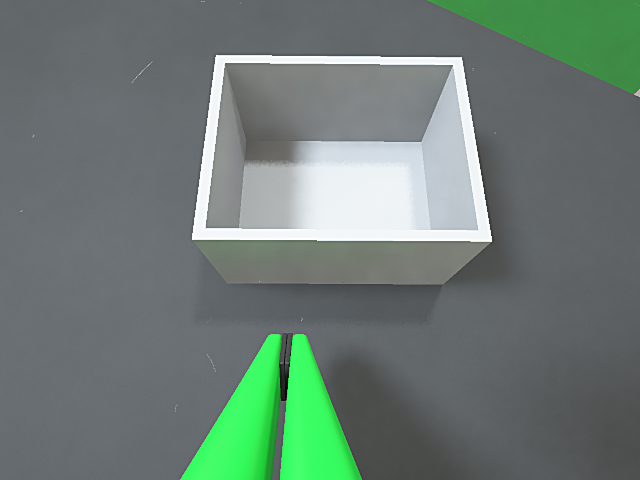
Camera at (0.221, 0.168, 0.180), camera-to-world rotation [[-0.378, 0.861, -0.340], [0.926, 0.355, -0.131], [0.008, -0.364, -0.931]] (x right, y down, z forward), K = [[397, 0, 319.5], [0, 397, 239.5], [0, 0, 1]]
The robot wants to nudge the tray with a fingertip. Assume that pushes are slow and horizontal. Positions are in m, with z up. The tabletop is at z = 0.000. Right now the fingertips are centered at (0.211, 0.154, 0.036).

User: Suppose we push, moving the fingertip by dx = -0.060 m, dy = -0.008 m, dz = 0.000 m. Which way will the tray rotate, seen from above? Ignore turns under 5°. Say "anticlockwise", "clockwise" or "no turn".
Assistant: no turn

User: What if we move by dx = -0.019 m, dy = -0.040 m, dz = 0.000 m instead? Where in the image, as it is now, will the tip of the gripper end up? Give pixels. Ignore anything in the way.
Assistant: (212, 261)

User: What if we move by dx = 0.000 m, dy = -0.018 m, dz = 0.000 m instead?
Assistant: (240, 331)

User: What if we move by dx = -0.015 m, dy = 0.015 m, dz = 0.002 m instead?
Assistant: (344, 327)

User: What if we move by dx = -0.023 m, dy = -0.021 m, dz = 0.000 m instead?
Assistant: (263, 270)
